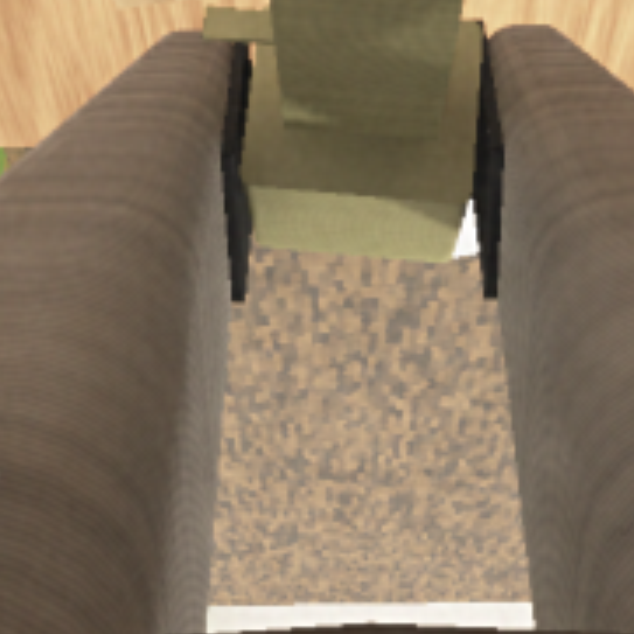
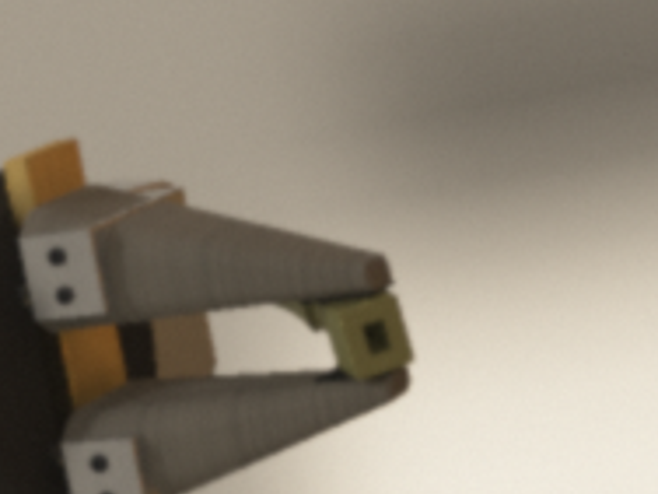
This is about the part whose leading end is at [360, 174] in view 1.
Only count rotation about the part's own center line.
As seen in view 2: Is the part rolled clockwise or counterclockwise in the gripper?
counterclockwise
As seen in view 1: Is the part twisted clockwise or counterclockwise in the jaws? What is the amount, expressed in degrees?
clockwise, 6°
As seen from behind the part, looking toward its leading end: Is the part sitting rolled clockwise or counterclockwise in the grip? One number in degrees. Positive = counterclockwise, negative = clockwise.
-6
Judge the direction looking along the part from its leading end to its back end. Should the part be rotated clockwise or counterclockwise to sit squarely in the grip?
clockwise
